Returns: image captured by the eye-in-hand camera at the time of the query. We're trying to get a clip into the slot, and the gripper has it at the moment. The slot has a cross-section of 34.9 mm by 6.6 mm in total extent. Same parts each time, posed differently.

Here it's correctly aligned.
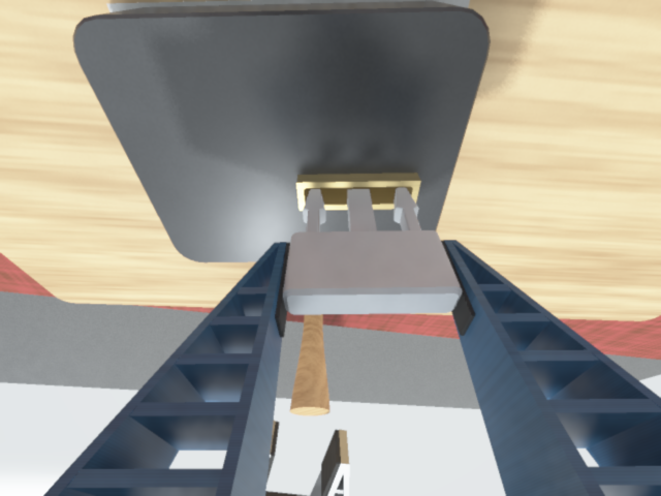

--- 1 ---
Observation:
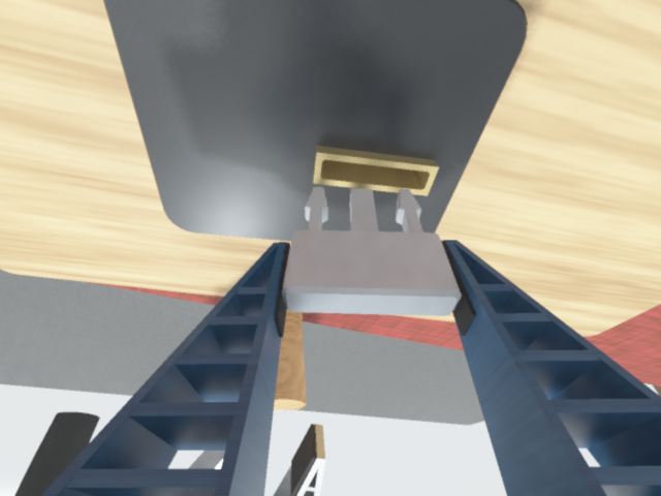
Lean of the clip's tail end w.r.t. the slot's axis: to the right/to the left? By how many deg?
3 degrees left
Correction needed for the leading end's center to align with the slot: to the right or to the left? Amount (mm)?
6 mm right
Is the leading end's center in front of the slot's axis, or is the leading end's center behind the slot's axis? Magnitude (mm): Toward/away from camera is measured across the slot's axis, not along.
4 mm behind
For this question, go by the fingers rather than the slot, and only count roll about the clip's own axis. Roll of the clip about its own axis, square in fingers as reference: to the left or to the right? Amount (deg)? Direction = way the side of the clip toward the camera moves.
1 degree right
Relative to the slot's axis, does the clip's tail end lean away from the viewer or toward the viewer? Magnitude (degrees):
1 degree away
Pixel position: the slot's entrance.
[375, 175]
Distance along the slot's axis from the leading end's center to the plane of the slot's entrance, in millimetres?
3 mm

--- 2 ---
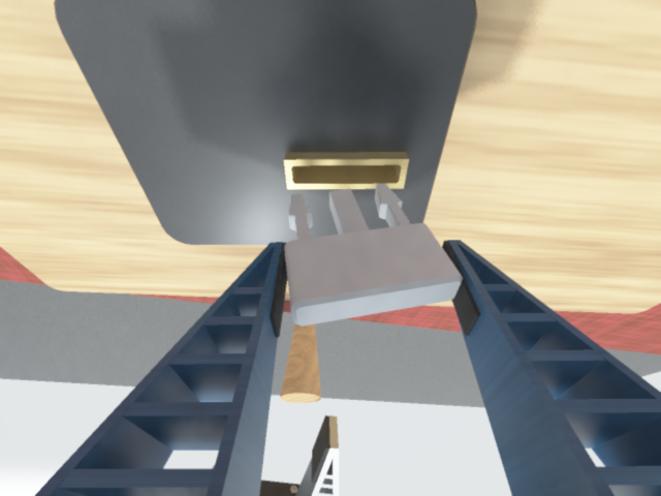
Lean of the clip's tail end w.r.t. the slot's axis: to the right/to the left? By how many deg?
11 degrees right
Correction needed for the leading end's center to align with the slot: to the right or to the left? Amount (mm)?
2 mm right
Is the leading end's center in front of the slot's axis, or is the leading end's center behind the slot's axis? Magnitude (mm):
5 mm behind
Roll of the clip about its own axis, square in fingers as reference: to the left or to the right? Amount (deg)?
0 degrees
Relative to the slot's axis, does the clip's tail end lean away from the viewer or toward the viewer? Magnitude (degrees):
1 degree away
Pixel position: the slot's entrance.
[346, 174]
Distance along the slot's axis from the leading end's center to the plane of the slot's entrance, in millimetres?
5 mm

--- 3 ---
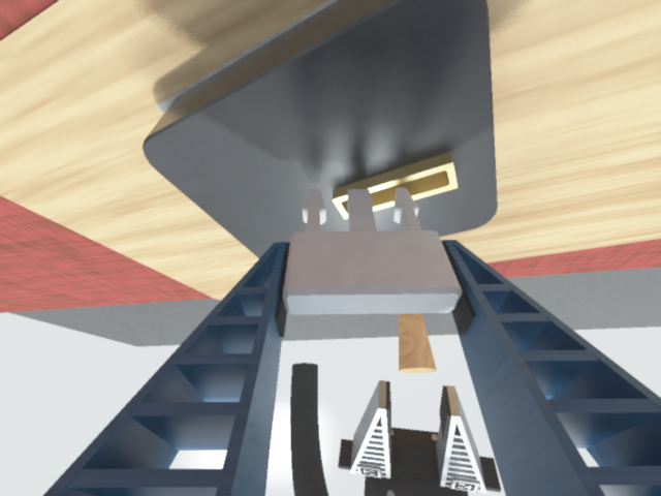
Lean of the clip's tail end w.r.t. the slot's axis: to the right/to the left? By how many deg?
5 degrees right
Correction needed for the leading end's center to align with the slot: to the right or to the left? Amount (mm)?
11 mm right
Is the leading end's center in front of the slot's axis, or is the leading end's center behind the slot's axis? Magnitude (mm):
2 mm in front
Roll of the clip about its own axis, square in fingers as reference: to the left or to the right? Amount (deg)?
0 degrees
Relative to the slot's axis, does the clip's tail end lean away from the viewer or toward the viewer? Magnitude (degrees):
10 degrees toward
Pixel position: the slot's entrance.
[392, 194]
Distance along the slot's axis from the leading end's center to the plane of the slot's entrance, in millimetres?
2 mm

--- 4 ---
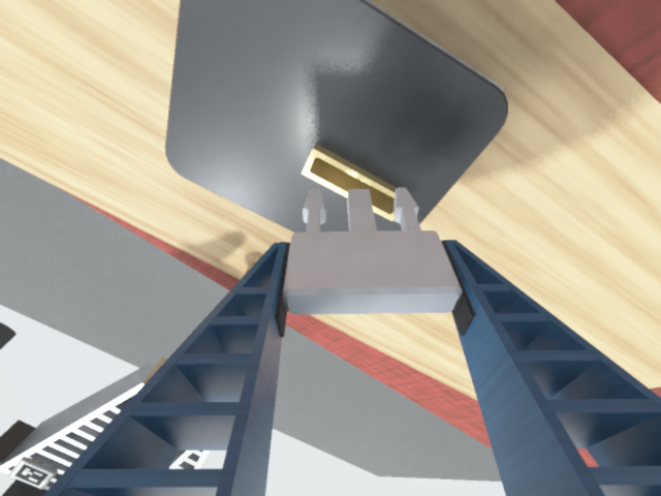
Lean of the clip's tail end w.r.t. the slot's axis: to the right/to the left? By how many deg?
10 degrees right
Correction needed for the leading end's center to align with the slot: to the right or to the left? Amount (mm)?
2 mm left
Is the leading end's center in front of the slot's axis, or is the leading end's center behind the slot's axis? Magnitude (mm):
3 mm in front
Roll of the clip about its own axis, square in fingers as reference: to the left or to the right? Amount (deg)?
0 degrees
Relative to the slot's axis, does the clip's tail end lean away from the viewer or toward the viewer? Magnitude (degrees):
4 degrees away
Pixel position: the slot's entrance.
[355, 187]
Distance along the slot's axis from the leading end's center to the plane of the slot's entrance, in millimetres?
12 mm
